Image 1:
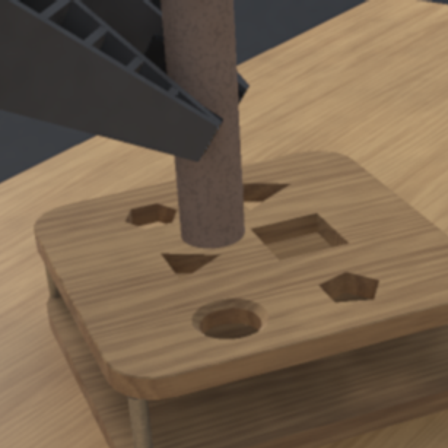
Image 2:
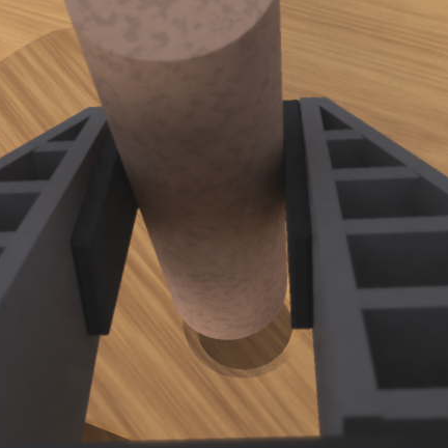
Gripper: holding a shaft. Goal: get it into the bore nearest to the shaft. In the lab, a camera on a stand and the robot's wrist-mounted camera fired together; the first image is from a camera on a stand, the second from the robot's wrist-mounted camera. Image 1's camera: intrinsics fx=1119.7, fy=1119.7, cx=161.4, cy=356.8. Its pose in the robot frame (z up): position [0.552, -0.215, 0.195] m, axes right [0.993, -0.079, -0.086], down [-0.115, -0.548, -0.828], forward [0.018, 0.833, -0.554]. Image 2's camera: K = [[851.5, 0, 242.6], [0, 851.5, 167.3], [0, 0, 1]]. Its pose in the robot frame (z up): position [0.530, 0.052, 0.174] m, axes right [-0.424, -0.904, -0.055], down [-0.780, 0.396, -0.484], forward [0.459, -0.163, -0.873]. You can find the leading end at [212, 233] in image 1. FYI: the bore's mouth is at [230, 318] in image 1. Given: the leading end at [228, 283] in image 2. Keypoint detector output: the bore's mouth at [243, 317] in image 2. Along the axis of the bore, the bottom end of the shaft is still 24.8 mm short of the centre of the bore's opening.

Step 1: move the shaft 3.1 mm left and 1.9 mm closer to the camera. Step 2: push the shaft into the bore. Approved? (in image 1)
No. That move goes the wrong way. Move the shaft 3.1 mm right and 1.9 mm closer to the camera. Then guide it straight in.
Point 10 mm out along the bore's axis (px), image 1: [228, 286]
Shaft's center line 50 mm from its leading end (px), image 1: [199, 41]
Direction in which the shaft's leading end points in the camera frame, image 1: [0.09, 0.83, 0.55]
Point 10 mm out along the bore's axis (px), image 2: [240, 296]
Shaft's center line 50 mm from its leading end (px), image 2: [190, 80]
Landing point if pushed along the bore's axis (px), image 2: [239, 337]
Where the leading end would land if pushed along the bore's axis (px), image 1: [218, 315]
